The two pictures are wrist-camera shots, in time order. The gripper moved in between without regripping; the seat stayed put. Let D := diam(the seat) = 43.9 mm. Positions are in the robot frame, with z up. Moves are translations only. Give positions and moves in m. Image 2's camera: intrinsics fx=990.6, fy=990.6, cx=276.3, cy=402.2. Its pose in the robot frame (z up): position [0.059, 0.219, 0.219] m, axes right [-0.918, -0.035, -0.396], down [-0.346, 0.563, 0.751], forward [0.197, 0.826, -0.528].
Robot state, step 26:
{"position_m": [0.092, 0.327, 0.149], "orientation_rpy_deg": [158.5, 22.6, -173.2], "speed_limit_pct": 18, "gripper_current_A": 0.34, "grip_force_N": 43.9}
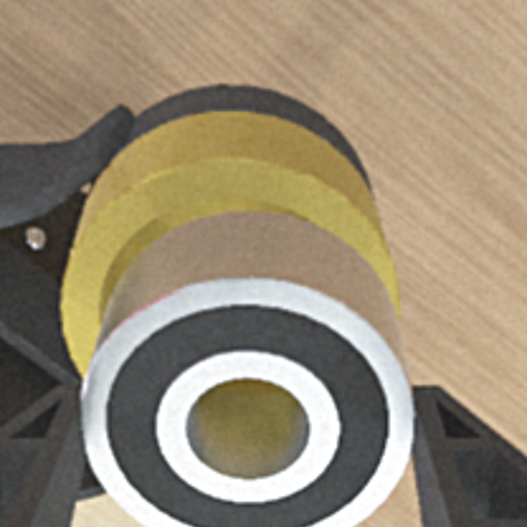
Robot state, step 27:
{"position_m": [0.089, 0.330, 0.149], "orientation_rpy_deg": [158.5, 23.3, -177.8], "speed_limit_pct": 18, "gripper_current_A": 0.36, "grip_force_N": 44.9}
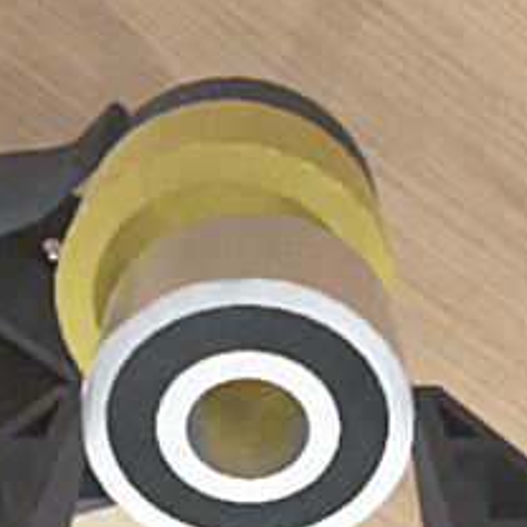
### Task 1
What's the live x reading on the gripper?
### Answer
0.089
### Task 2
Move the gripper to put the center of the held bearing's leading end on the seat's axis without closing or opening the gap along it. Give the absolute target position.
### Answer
[0.093, 0.334, 0.152]
